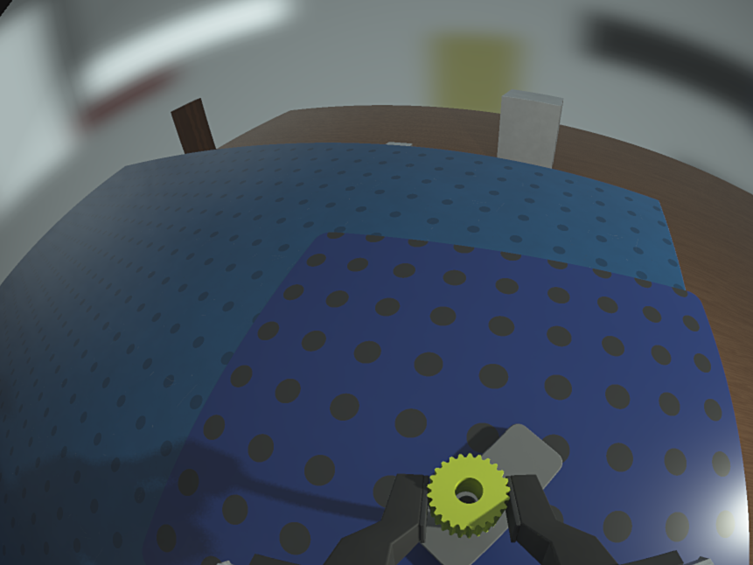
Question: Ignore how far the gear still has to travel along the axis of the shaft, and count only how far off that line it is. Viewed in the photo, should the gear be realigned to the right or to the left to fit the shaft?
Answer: Right

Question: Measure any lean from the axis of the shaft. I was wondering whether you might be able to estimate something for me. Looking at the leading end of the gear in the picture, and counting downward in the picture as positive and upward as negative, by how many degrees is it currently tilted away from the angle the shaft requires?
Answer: +6°

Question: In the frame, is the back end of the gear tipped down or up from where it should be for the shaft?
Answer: up

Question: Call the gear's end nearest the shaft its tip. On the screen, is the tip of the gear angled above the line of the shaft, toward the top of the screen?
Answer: No
